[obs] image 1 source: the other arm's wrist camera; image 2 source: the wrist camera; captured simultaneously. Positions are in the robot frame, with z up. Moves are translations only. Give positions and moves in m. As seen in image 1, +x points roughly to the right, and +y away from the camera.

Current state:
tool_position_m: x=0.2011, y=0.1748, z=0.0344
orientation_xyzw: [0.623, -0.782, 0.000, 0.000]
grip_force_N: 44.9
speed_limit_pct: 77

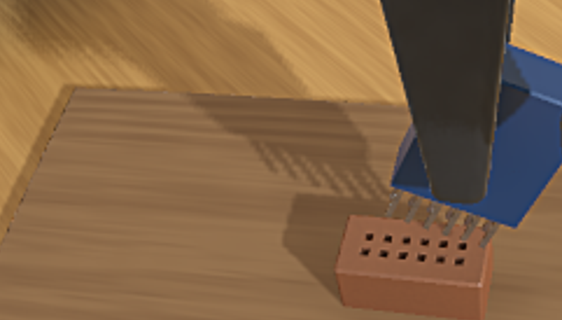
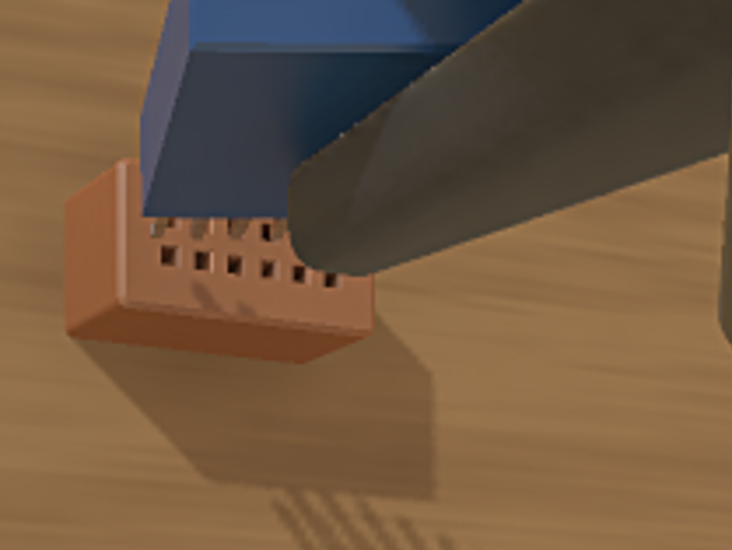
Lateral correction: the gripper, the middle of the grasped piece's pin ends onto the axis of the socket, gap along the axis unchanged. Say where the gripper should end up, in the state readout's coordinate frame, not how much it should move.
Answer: x=0.1976, y=0.1756, z=0.0344
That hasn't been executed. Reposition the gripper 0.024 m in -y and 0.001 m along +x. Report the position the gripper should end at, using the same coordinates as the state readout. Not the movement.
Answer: x=0.2021, y=0.1508, z=0.0344
